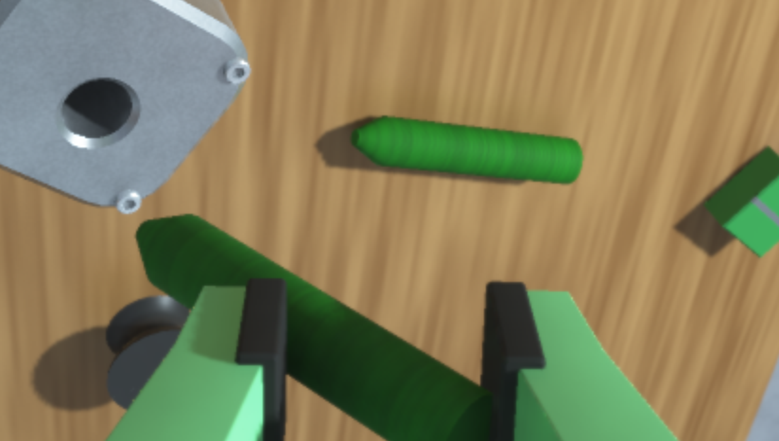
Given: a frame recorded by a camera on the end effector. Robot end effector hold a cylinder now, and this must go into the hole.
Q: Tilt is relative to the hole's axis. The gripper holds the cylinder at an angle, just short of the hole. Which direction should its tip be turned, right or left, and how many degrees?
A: Right, 27 degrees
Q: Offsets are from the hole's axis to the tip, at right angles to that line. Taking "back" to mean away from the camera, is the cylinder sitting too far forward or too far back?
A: too far forward
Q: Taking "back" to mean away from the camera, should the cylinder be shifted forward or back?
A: back
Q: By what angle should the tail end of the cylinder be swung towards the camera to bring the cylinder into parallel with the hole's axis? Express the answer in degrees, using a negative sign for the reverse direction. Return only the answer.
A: 0
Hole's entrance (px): (98, 113)
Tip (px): (145, 231)
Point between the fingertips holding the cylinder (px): (384, 350)
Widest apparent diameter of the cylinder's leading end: 27 px
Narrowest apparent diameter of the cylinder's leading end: 17 px
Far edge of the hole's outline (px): (107, 140)
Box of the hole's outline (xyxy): [62, 83, 133, 142]
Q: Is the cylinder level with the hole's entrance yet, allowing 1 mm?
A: No
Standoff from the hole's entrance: 38.7 mm
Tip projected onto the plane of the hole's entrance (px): (94, 88)
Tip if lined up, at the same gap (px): (149, 258)
